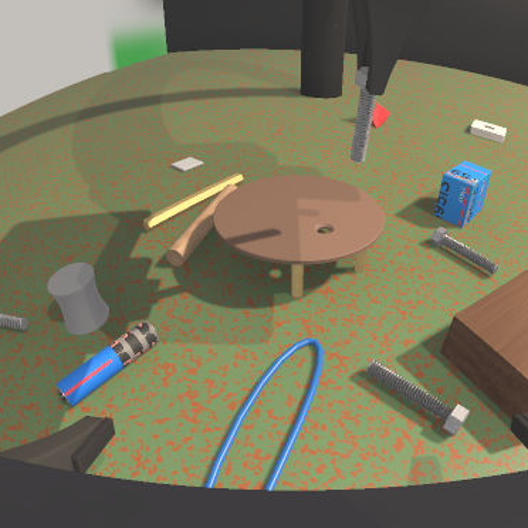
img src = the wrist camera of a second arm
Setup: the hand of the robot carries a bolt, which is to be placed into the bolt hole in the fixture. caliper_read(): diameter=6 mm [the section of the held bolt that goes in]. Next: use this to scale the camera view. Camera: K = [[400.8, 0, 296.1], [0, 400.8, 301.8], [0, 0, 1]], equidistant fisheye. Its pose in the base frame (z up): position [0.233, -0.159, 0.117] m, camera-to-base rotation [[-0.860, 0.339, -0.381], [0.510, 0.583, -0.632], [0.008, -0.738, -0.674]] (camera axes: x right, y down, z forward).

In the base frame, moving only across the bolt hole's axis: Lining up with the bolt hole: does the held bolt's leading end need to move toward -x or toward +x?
+x
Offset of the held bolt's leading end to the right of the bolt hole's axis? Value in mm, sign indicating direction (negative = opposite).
11.8
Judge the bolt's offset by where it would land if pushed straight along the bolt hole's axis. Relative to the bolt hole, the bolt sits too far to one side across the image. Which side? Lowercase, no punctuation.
right
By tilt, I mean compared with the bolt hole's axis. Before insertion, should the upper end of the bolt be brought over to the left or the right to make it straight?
left
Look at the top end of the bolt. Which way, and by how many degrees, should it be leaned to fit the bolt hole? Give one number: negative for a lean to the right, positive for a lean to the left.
+3°
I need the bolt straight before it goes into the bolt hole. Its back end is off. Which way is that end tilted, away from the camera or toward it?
Toward the camera.
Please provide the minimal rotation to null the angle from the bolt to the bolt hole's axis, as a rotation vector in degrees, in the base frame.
[16, -8, 0]
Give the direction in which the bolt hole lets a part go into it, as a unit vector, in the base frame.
[0.00, 0.00, -1.00]
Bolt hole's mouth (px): [324, 228]
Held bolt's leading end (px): [357, 158]
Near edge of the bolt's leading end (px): [357, 162]
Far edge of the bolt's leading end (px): [357, 153]
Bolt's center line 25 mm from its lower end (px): [366, 106]
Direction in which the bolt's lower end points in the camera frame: [-0.02, 0.50, 0.87]
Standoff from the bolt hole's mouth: 33.8 mm
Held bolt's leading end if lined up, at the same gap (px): [327, 157]
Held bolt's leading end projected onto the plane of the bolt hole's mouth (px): [350, 229]
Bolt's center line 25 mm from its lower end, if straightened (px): [362, 98]
